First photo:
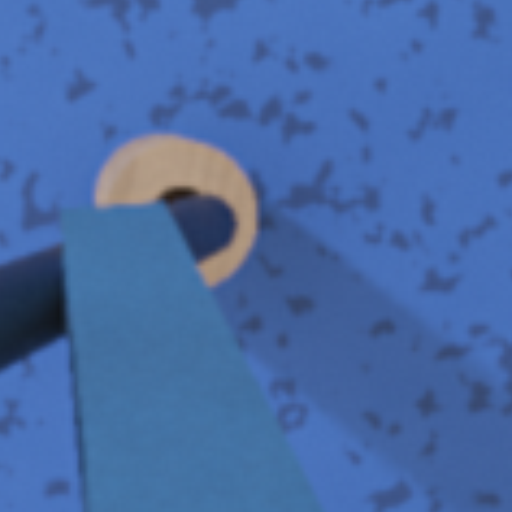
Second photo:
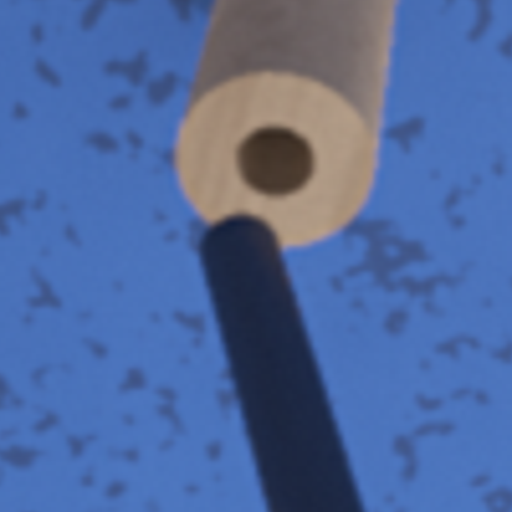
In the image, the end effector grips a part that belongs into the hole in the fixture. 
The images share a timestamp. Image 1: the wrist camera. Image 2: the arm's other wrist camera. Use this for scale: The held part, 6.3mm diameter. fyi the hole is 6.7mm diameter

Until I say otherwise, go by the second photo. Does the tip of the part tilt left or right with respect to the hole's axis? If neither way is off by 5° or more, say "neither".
left

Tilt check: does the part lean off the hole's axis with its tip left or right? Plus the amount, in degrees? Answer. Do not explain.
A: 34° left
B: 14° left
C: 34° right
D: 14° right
B

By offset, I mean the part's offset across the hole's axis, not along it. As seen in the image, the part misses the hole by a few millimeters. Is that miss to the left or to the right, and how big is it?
To the left, 2 mm
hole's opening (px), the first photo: (181, 216)
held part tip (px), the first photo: (206, 224)
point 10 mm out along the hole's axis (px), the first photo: (188, 222)
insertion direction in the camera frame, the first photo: [-0.03, -0.12, 0.99]
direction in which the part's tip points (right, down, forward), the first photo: [0.21, -0.12, 0.97]
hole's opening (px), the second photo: (275, 161)
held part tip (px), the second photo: (238, 248)
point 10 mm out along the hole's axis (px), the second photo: (263, 219)
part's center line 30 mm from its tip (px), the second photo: (301, 463)
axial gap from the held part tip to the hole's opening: 1.5 cm
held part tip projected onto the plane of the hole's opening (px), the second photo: (256, 160)
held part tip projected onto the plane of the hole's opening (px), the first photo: (195, 216)
